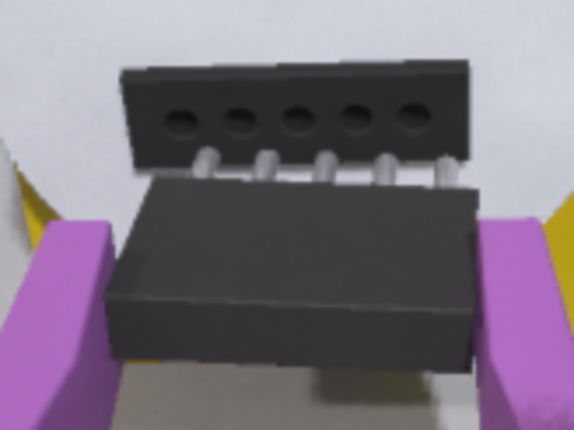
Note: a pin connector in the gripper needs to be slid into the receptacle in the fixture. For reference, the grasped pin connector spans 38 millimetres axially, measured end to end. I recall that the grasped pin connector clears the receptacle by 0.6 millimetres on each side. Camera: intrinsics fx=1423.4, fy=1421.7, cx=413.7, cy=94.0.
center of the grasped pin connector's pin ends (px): (327, 161)
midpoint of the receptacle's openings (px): (298, 121)
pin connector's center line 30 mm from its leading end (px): (297, 294)
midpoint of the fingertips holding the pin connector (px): (298, 283)
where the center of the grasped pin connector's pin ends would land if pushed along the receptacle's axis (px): (329, 129)
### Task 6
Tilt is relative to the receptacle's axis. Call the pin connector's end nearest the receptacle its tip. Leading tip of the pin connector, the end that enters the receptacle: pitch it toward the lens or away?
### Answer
Toward the lens
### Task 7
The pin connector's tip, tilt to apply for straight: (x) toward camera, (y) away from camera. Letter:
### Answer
x
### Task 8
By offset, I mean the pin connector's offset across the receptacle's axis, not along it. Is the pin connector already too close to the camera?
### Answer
No
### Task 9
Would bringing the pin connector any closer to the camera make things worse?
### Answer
No
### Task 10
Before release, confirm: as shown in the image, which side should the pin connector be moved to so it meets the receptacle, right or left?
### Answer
Left
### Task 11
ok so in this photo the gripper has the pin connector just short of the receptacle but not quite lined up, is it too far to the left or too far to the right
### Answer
too far to the right
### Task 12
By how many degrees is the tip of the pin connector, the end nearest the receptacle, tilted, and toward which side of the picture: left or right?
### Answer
5° to the right
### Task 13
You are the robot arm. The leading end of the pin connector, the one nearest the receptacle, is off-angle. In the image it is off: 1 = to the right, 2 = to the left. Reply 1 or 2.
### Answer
1
